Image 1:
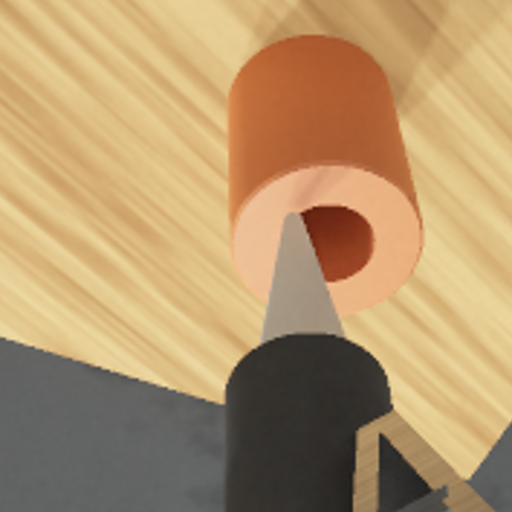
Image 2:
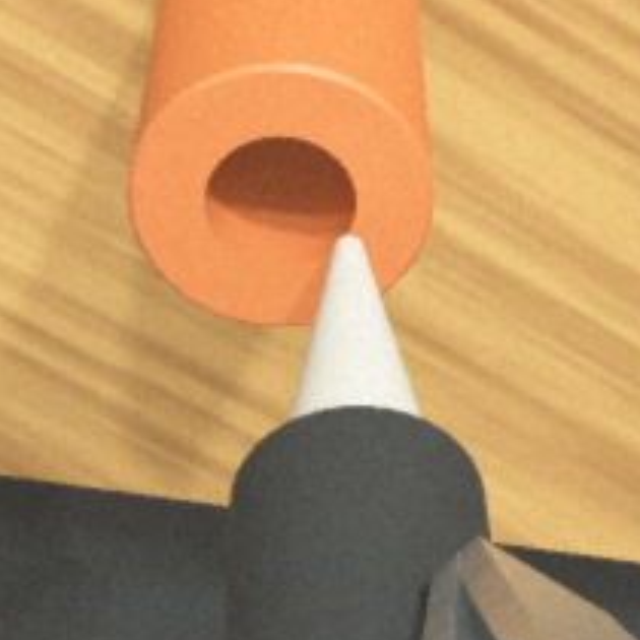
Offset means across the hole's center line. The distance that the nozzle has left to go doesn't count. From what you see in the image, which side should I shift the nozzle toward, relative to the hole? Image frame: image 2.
The left
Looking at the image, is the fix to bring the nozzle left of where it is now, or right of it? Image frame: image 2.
The fix is to bring it left.
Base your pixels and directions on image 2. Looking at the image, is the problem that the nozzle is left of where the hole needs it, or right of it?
It's right of it.
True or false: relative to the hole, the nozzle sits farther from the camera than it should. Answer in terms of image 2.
True
